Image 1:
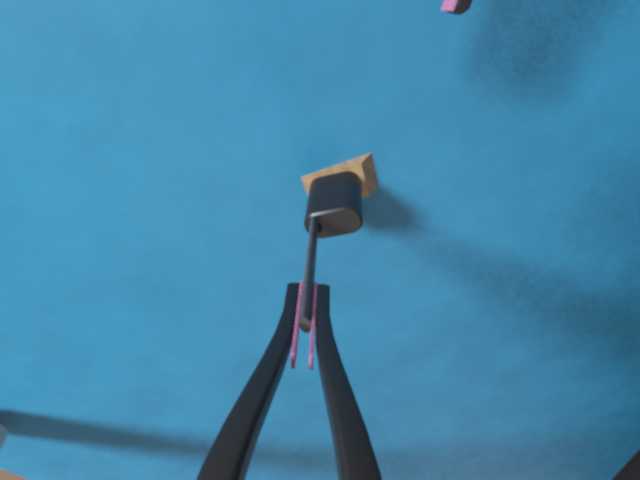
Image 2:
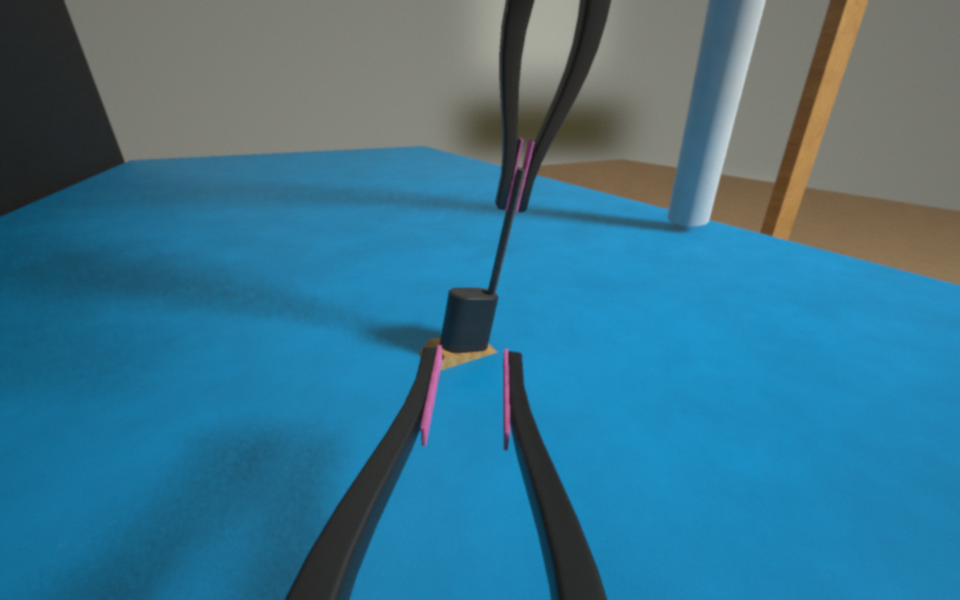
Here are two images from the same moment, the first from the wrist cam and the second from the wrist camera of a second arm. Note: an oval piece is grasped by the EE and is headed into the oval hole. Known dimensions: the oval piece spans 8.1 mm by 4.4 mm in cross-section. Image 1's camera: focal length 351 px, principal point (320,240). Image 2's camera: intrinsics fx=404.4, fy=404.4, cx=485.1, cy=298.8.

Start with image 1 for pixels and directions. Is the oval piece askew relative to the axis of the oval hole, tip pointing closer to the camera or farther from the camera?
Farther
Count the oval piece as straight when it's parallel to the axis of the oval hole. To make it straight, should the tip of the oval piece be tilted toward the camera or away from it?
The tip should be tilted 11° toward the camera.
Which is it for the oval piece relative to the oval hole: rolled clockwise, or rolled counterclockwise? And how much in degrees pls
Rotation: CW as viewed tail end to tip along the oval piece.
6° clockwise
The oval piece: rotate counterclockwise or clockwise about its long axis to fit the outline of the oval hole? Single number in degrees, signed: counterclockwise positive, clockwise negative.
6
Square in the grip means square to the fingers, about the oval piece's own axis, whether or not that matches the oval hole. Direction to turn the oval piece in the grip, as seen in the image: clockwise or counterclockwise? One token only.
clockwise
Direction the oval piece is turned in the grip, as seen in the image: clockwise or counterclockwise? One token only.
counterclockwise
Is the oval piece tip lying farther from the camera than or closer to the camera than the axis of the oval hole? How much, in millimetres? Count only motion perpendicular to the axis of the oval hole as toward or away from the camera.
5.7 mm closer
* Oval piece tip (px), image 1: (314,222)
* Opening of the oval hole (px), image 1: (318,227)
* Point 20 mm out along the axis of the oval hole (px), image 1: (315,251)
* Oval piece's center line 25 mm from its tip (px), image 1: (312,246)
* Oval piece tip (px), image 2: (491,292)
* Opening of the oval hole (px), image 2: (486,292)
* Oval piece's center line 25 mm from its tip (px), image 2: (499,257)
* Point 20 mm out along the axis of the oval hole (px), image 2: (492,263)
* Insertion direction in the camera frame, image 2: [-0.19, 0.92, 0.33]
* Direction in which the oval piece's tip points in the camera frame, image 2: [-0.19, 0.84, 0.50]
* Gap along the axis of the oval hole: 2.5 mm
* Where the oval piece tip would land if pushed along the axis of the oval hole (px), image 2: (490,295)
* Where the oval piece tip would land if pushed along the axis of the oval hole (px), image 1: (314,219)
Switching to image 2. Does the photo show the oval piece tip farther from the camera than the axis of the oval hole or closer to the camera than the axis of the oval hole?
Closer
